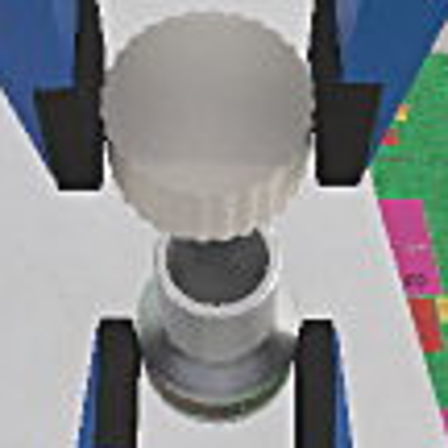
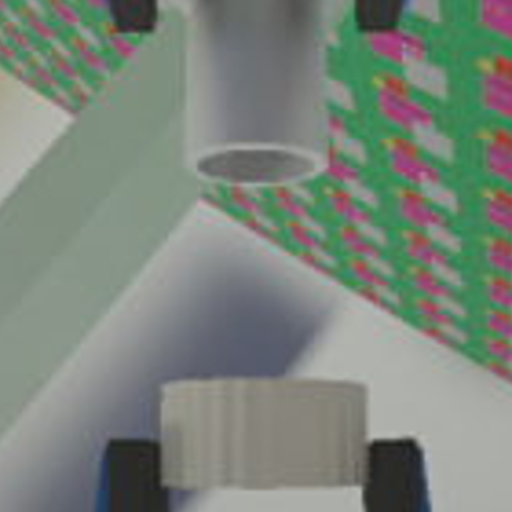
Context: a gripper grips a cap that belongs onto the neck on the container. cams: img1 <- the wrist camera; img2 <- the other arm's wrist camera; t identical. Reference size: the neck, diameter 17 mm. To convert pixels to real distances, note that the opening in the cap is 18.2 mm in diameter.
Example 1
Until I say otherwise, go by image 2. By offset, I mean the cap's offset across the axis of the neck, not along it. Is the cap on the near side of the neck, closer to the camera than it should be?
No
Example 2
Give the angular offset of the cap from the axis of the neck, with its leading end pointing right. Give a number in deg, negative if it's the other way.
0
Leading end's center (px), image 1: x=208, y=150
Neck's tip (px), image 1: x=217, y=257
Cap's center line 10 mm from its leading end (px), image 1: x=207, y=106
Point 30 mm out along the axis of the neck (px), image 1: x=216, y=152
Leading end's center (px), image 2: x=264, y=386
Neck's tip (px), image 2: x=255, y=167
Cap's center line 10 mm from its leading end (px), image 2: x=264, y=473
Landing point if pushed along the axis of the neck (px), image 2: x=264, y=173
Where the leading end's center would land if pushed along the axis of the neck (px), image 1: x=210, y=239
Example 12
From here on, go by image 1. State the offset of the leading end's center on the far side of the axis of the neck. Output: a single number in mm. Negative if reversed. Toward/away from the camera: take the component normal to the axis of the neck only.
3
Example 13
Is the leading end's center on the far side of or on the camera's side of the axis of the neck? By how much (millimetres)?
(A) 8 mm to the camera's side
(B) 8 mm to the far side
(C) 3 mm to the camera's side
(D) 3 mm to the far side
D
